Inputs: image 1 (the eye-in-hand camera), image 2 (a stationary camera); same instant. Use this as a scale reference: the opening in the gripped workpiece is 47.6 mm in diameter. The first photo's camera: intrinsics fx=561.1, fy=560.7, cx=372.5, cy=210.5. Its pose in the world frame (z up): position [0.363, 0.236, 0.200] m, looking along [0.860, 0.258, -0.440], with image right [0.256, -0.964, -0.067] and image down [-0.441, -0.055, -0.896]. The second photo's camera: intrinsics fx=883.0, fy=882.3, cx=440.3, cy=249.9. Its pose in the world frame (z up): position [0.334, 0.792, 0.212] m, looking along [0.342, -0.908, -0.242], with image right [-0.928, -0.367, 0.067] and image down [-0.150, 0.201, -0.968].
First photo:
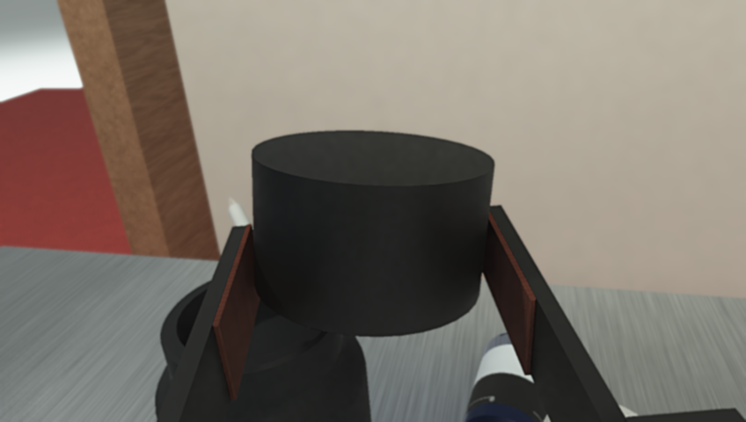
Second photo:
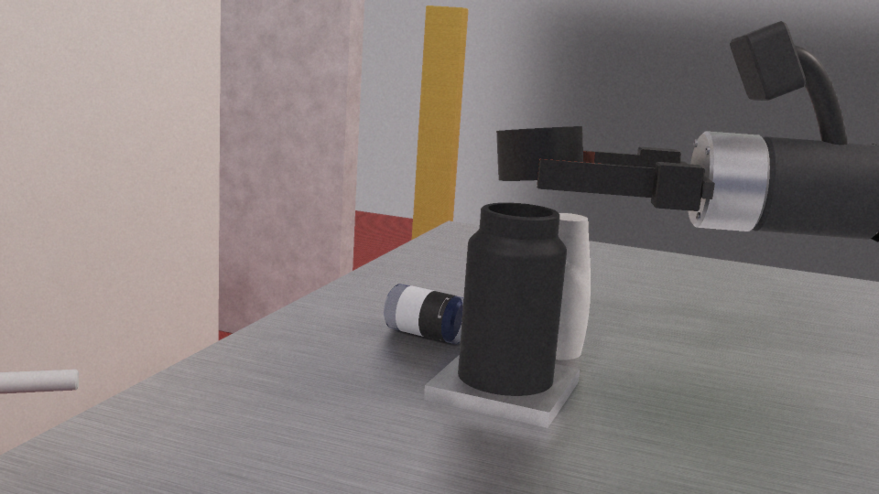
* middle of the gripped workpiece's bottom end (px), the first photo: (367, 278)
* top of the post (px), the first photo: (250, 311)
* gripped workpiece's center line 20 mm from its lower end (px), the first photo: (371, 197)
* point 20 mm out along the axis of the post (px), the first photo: (237, 245)
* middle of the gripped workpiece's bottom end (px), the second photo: (541, 178)
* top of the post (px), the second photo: (520, 210)
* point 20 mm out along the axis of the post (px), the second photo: (523, 176)
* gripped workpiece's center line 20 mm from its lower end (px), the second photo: (539, 145)
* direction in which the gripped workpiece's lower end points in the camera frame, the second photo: [0.05, 0.99, 0.12]
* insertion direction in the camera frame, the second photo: [-0.07, 0.97, 0.24]
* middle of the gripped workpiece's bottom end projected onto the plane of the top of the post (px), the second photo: (538, 201)
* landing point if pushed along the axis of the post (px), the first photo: (371, 329)
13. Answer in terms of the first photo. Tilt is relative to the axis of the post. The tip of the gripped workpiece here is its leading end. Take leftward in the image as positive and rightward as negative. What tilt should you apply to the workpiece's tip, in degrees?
-8°
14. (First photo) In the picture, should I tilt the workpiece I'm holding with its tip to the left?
No
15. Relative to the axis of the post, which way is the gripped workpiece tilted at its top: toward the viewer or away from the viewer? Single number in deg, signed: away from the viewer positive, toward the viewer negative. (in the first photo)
6
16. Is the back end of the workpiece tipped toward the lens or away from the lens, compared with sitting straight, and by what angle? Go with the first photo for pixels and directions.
Away from the lens, 6°
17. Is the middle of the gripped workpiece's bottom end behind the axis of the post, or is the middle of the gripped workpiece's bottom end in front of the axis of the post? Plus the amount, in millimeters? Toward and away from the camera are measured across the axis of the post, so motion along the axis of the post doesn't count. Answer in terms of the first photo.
16.1 mm in front
